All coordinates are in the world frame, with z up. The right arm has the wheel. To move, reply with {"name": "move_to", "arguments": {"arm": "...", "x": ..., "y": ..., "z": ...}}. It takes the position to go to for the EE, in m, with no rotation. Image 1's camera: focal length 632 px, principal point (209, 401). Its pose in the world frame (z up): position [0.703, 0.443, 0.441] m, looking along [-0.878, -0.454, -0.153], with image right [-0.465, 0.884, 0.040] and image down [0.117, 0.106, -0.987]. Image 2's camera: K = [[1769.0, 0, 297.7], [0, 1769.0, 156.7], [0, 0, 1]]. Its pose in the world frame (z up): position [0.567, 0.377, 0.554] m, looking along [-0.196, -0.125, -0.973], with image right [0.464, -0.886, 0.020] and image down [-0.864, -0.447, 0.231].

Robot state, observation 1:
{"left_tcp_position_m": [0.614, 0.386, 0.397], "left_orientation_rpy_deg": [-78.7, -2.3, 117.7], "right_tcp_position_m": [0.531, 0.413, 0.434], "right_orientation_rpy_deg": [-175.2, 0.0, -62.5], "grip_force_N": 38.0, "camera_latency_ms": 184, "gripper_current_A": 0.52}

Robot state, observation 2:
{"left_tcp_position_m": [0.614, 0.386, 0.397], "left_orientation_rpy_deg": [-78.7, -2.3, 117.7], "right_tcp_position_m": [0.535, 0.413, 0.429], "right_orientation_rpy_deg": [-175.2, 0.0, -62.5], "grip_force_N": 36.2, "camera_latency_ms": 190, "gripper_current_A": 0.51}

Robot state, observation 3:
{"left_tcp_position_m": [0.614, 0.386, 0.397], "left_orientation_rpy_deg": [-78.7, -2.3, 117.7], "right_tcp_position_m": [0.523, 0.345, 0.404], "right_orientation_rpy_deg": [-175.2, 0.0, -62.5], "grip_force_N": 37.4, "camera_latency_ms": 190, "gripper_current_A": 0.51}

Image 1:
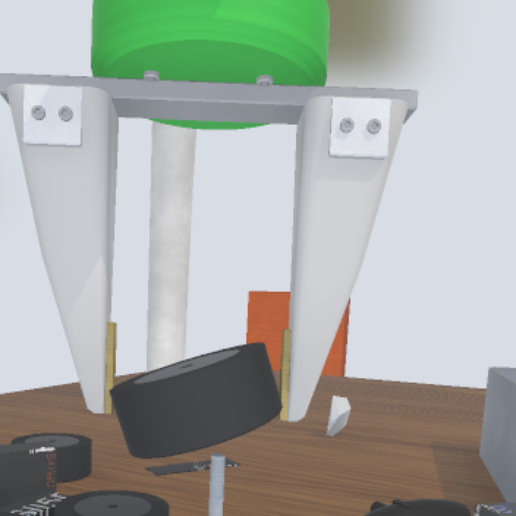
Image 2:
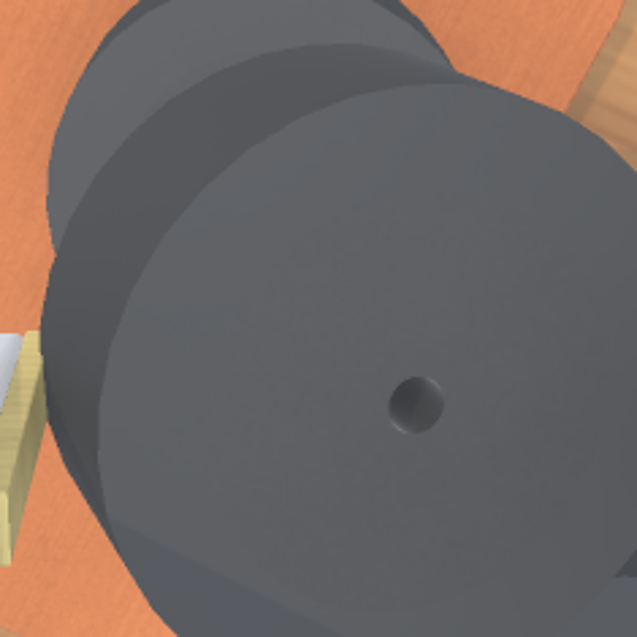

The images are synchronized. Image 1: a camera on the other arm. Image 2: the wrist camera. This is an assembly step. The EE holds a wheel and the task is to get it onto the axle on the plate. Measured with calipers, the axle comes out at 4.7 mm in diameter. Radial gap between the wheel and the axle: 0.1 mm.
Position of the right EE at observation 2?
[0.535, 0.413, 0.429]

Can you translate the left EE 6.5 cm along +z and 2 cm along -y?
{"name": "move_to", "arguments": {"arm": "left", "x": 0.614, "y": 0.366, "z": 0.462}}

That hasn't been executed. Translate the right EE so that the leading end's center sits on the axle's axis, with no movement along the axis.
{"name": "move_to", "arguments": {"arm": "right", "x": 0.521, "y": 0.349, "z": 0.404}}
